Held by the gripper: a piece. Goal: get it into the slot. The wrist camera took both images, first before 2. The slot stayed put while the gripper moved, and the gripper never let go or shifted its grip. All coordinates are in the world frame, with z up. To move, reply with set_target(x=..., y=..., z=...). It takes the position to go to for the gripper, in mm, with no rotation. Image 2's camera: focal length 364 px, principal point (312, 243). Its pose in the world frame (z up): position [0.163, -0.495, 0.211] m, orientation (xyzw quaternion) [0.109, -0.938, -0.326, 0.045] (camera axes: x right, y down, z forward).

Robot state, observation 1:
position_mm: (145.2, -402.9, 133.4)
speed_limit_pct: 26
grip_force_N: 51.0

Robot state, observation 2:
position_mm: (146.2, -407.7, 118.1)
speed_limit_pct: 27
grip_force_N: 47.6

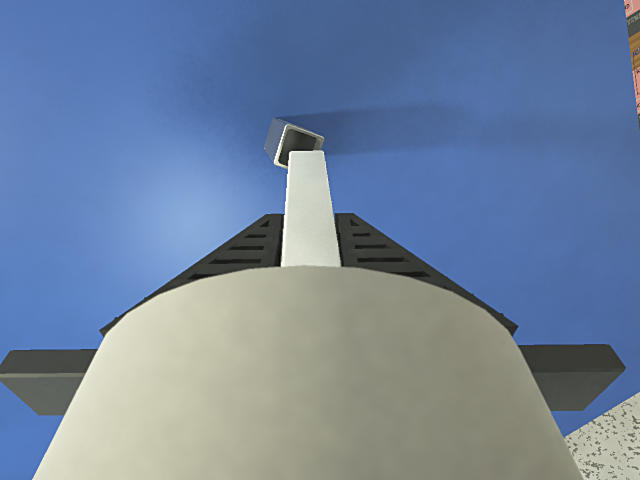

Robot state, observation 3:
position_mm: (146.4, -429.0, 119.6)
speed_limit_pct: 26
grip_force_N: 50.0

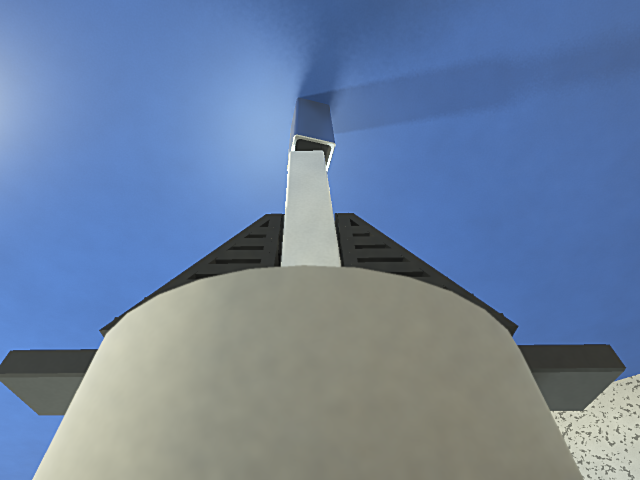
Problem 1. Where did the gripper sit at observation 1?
(145.2, -402.9, 133.4)
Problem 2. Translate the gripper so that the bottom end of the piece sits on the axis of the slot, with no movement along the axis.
set_target(x=144.8, y=-429.2, z=119.6)
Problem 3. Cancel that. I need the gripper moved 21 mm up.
set_target(x=146.4, y=-429.0, z=140.6)
